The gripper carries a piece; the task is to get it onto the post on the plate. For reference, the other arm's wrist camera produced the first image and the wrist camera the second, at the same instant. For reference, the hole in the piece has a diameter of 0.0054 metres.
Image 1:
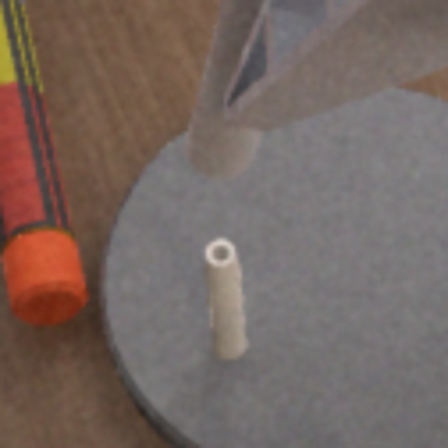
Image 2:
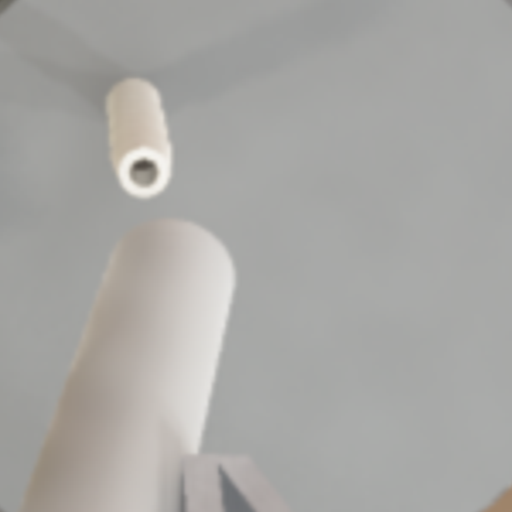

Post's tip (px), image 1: (220, 252)
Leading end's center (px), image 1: (219, 149)
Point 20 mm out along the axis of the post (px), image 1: (211, 161)
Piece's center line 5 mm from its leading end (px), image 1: (225, 130)
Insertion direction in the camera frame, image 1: [0.03, 0.54, 0.84]
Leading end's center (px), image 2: (172, 272)
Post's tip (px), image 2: (144, 172)
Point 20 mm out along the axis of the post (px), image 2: (156, 252)
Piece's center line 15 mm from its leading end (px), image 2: (135, 397)
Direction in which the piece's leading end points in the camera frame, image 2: [0.19, -0.48, 0.85]
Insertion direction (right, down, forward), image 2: [0.00, -0.32, 0.95]
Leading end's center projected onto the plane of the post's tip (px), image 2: (156, 185)
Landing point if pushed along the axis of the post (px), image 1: (228, 246)
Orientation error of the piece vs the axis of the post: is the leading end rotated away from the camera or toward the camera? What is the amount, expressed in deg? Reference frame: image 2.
9° toward
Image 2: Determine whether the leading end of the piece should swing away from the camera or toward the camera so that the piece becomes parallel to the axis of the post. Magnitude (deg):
9° away
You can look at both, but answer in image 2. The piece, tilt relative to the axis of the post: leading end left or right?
Right
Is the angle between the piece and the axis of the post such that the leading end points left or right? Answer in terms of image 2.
Right
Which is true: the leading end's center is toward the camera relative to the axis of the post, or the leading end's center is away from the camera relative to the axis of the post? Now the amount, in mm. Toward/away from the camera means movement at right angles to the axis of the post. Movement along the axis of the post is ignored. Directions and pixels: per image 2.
1 mm away
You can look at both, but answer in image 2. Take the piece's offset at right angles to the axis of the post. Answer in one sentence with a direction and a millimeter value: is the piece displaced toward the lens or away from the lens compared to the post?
It is displaced 1 mm away from the lens.
